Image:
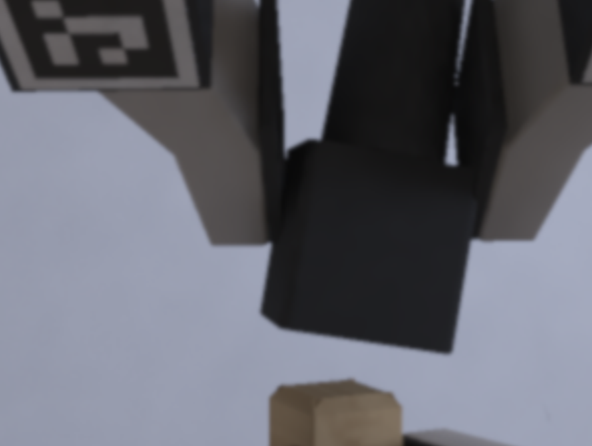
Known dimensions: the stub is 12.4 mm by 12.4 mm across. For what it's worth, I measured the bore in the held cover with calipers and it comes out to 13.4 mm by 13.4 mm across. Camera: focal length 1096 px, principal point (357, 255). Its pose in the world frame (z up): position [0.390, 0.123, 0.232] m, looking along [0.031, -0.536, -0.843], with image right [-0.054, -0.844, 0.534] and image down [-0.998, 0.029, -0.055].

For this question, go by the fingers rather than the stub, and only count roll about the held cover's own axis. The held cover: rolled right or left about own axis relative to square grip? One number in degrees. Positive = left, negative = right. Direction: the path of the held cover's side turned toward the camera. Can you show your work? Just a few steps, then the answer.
Across its leading end, its midline runs from (267, 321) to (431, 346)
Square in the fingers, that would run from (266, 320) to (434, 347)
So it's rolled about 9° right
=> -9
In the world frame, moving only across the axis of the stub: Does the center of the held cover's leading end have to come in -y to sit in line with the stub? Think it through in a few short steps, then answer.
Move right ≈ -1.8 mm, along [-0.06, -0.85, 0.52]
Move away from the camera ≈ 4.7 mm, along [0.10, -0.53, -0.84]
y: -1.8 × -0.85 + 4.7 × -0.53 = -1.0 mm
=> Yes
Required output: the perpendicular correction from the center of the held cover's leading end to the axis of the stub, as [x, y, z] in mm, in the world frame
[0.6, -0.9, -4.9]
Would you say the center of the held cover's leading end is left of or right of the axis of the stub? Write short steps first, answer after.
Leading end at (350, 333), stub at (334, 388)
Gap along the axis ≈ 7.4 mm
Pushed straight on, it lands at (350, 396)
Its miss has a component of 15.2 px right
Scale that way ≈ 8.4 px/mm
Offset = 15.2 / 8.4 = 1.8 mm
=> Right
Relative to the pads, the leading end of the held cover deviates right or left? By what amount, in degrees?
Left, 10°
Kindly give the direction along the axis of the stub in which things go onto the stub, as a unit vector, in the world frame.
[-0.99, 0.00, -0.12]
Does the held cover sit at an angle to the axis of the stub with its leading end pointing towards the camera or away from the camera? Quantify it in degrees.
Towards, 4°
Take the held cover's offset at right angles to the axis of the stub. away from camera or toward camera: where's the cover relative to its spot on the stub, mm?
toward camera, 4.7 mm
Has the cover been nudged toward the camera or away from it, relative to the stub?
Toward it
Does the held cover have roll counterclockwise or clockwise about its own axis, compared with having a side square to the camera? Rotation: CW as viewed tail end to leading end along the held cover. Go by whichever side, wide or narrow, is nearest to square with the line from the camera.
Counterclockwise
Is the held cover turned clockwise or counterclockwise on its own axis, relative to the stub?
Clockwise
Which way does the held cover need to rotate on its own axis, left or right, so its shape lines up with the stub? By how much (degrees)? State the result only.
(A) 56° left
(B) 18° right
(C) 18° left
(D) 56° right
B
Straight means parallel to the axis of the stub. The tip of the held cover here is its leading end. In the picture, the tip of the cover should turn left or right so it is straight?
right
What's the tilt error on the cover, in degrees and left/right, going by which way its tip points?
9° left
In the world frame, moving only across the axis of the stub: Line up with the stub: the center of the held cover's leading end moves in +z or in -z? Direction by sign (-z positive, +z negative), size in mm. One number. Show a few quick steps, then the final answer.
Move right ≈ -1.8 mm, along [-0.06, -0.85, 0.52]
Move away from the camera ≈ 4.7 mm, along [0.10, -0.53, -0.84]
z: -1.8 × 0.52 + 4.7 × -0.84 = -4.9 mm
=> 4.9
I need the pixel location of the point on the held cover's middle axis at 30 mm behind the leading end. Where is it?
(393, 79)
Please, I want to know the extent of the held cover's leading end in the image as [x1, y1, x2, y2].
[257, 314, 455, 356]
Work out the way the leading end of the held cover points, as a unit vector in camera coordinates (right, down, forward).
[-0.16, 0.99, 0.00]
